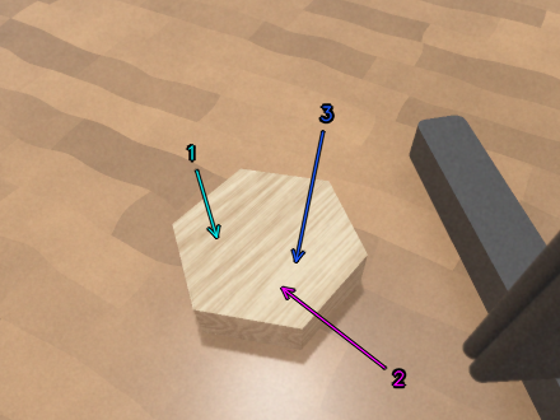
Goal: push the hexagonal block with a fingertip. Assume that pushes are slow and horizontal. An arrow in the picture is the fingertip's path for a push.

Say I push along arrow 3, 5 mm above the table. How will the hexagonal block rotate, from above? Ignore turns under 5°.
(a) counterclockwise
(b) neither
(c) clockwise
c
